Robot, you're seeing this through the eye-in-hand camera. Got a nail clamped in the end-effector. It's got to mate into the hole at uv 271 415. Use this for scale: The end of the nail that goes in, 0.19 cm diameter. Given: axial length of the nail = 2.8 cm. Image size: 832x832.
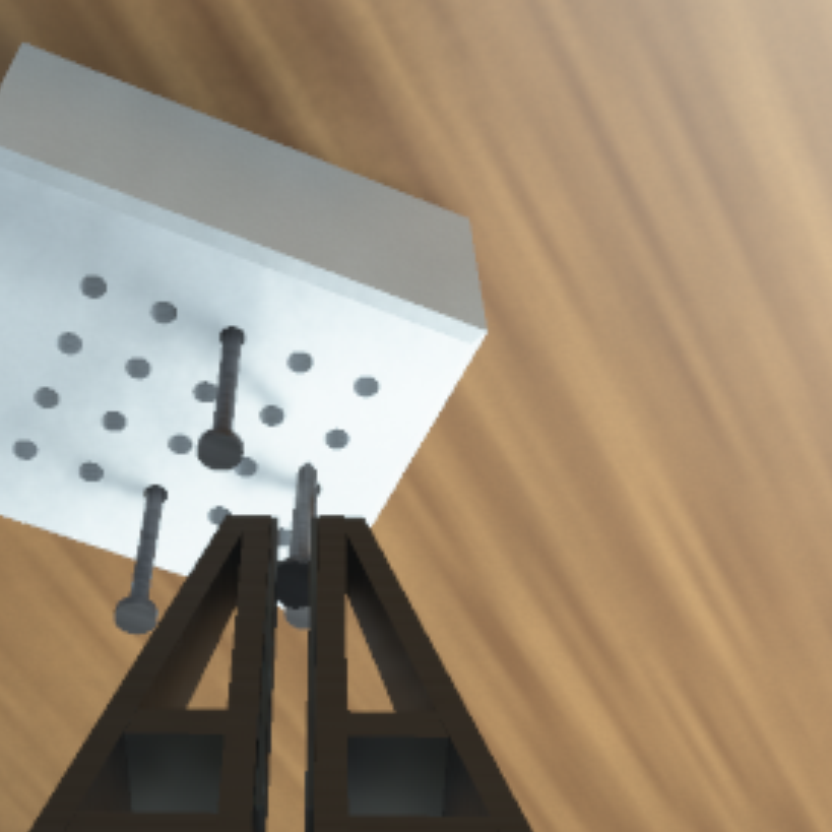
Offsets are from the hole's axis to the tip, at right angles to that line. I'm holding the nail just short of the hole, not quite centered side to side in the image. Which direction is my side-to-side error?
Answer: Rightward.
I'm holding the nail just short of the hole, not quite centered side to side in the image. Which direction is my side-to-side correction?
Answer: Leftward.
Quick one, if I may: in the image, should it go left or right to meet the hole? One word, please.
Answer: left
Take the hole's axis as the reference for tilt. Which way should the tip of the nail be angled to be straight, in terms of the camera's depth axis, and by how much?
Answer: Toward the camera, 18°
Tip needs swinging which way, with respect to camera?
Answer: Toward the camera.
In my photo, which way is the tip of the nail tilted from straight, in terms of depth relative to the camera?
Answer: Away from the camera
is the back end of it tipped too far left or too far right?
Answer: left
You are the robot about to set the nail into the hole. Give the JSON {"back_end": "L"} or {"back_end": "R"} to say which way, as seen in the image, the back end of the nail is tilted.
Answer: {"back_end": "L"}
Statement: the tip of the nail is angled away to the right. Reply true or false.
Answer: true
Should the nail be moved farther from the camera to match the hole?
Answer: No
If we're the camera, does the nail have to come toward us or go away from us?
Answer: toward us
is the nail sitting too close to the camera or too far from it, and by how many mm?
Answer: too far from the camera, 0.6 mm
